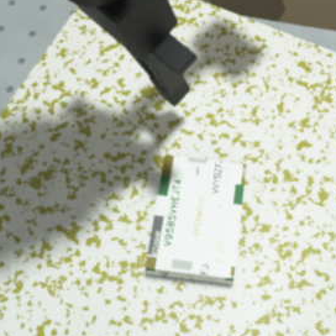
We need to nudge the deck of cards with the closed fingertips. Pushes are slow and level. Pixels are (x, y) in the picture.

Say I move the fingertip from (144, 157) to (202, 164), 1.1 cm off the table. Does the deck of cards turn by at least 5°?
Yes
